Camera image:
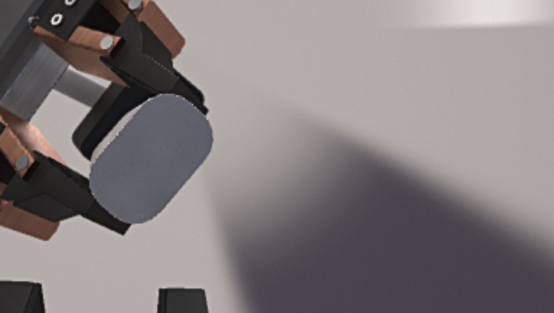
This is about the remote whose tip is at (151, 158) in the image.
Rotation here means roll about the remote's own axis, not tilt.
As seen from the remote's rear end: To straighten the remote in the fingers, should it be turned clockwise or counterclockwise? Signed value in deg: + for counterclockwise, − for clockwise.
-6.3
